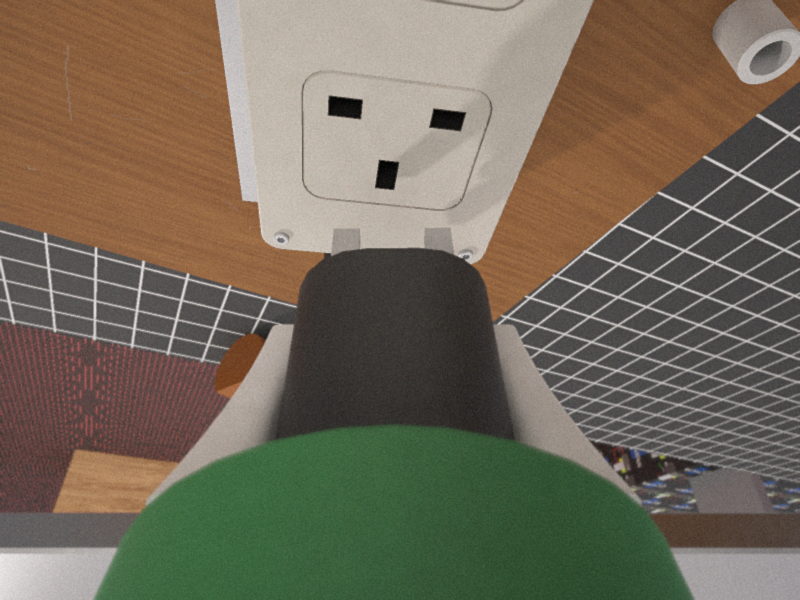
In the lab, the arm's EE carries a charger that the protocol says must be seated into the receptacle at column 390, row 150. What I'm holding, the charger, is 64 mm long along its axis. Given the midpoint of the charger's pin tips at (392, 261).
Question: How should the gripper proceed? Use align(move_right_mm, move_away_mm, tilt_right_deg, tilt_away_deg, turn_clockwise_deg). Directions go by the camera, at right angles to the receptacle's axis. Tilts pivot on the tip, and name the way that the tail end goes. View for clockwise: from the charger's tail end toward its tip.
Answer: align(-0.4, -27.0, -1, 8, 8)
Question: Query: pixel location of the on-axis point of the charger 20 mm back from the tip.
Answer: (393, 320)
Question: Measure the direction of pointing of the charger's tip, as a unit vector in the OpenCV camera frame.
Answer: [-0.01, -0.73, 0.68]
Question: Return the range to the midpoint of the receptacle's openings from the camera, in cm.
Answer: 12.2 cm
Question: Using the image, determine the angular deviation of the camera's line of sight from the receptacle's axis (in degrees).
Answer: 38
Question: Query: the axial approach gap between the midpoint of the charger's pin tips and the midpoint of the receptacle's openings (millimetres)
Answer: 10.5
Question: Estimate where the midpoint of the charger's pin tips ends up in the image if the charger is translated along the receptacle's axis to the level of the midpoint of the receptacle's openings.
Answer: (392, 231)
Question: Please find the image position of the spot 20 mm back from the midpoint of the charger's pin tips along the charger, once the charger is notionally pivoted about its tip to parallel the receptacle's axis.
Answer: (392, 327)
